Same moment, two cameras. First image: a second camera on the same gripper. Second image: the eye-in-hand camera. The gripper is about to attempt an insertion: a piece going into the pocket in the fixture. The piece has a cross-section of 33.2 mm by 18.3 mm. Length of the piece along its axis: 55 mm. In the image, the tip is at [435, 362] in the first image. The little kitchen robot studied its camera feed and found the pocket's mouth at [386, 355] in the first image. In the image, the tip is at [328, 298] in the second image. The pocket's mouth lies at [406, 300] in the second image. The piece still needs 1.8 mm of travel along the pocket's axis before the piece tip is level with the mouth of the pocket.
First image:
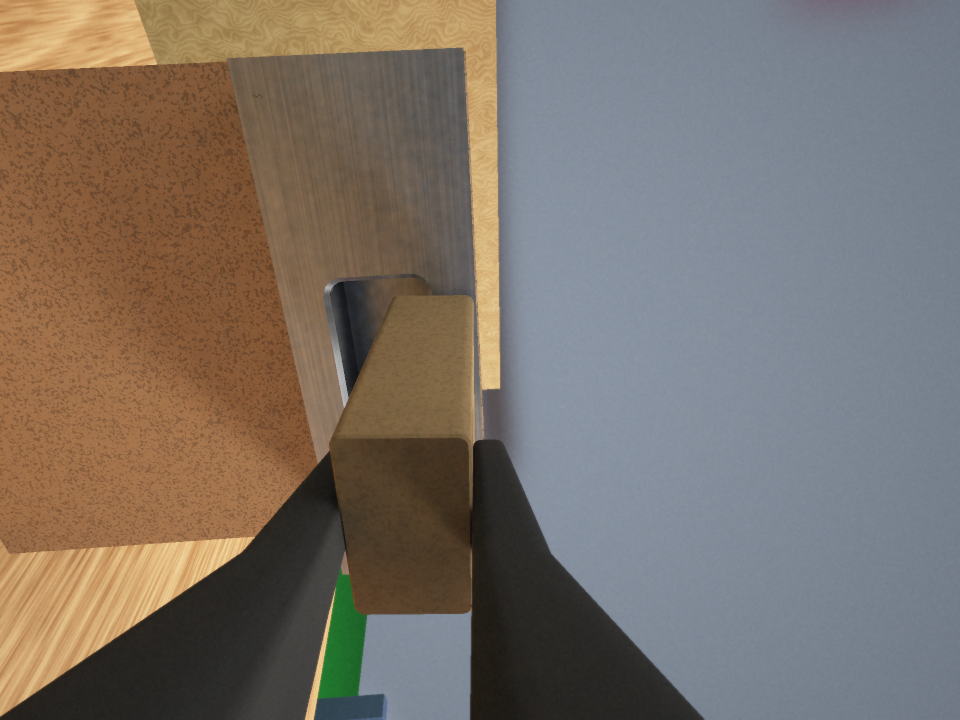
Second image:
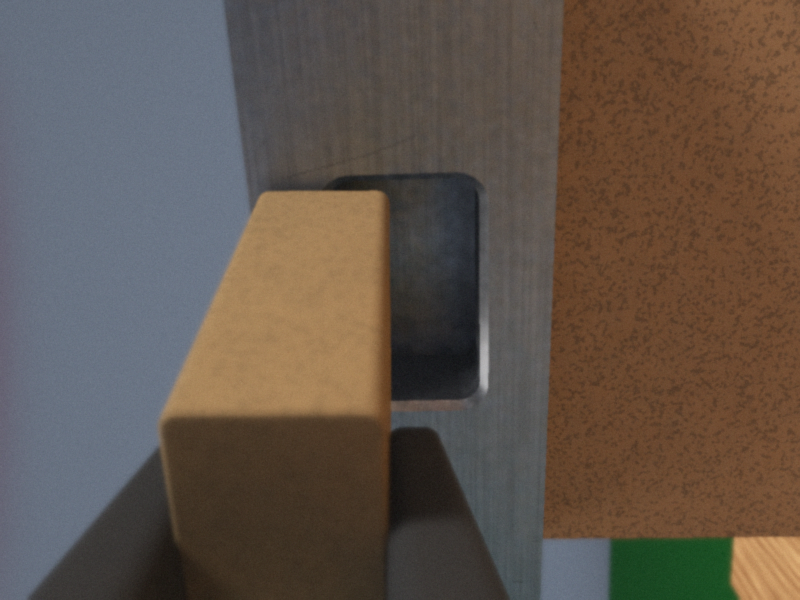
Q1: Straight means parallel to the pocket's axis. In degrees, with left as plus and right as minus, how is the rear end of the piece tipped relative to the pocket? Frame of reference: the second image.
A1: -3°
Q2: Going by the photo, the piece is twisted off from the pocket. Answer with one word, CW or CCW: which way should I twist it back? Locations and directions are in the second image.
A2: CCW
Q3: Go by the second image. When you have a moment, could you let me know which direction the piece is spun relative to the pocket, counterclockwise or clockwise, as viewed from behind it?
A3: Clockwise
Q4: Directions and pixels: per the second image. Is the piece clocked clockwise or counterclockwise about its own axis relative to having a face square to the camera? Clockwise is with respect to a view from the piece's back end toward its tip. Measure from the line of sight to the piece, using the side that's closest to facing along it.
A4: counterclockwise
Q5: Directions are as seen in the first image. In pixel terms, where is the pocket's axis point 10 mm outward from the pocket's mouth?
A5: [381, 375]
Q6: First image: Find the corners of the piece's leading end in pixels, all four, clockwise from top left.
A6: [390, 295], [473, 294], [474, 421], [401, 422]
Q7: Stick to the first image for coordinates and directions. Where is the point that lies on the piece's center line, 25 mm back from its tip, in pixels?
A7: [426, 419]
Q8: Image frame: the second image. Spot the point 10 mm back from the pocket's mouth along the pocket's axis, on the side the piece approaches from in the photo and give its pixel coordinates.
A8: [404, 331]
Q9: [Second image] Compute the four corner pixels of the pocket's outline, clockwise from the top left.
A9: [324, 184], [479, 179], [480, 403], [343, 406]
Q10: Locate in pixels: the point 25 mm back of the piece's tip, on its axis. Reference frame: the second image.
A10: [313, 388]
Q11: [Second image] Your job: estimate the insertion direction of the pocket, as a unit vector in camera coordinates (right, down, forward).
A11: [0.04, -0.43, 0.90]
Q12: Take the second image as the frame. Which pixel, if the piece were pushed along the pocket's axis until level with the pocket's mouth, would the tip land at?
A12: [329, 292]
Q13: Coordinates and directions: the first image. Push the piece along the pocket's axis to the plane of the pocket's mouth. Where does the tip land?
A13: [435, 358]
